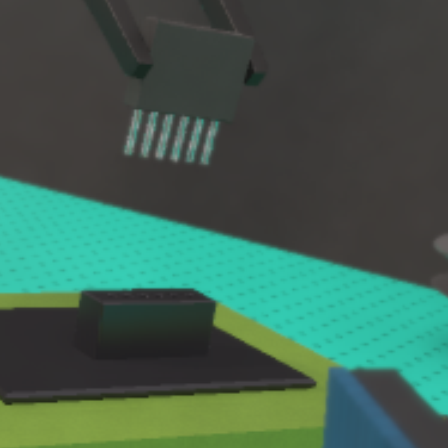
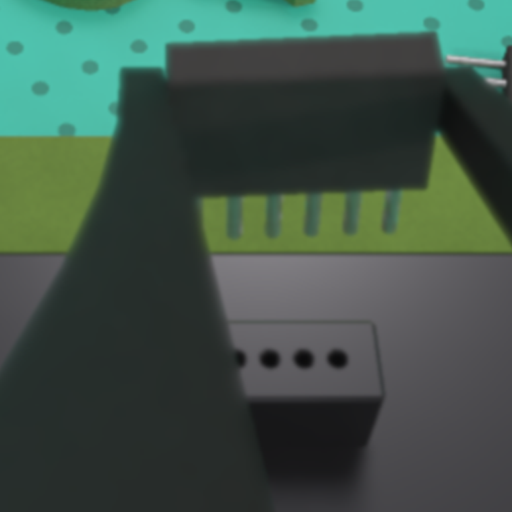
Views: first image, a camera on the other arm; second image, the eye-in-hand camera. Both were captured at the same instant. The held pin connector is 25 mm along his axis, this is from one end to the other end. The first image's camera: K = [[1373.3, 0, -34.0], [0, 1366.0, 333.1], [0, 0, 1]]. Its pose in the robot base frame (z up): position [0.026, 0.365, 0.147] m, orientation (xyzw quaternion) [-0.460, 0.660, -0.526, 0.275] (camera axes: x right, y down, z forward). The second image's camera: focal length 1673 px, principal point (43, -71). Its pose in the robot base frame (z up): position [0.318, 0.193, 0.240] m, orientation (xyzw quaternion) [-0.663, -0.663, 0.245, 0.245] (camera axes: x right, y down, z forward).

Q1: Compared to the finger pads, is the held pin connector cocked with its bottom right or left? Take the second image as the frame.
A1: right

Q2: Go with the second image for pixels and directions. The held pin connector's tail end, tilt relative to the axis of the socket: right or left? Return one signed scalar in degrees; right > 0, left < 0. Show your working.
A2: Bottom at (291, 231)
20 mm back along its center line: (301, 94)
If it were straight, that would be at (319, 105)
The difference has a component of 20.4 px left
At about 12.35 px/mm, that's 20.4 / 12.35 = 1.7 mm
Its tail end leans asin(1.7 / 20) = 5° that way, so its bottom points right
Answer: -5

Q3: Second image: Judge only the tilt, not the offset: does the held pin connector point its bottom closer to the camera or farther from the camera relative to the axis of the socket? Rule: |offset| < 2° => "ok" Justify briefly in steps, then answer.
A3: If it were straight, the held pin connector would be seen about 31° from end-on
It's seen about 34° from end-on
Its tail end leans 34 - 31 = 3° farther from the camera, so its bottom points closer to the camera
Answer: closer

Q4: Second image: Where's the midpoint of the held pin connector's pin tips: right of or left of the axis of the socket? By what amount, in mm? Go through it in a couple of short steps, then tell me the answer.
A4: Bottom at (291, 231), socket at (253, 358)
Gap along the axis ≈ 26.8 mm
Pushed straight in, it lands at (262, 364)
Its miss has a component of 10.7 px right
Scale that way ≈ 9.84 px/mm
Offset = 10.7 / 9.84 = 1.1 mm
Answer: right, 1.1 mm
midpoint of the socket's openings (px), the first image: (149, 294)
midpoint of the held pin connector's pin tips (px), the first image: (166, 158)
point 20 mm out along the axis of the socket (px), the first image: (166, 194)
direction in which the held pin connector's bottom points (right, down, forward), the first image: [-0.21, 0.93, 0.31]
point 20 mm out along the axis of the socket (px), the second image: (273, 262)
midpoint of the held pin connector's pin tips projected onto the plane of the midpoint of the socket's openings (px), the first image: (143, 294)
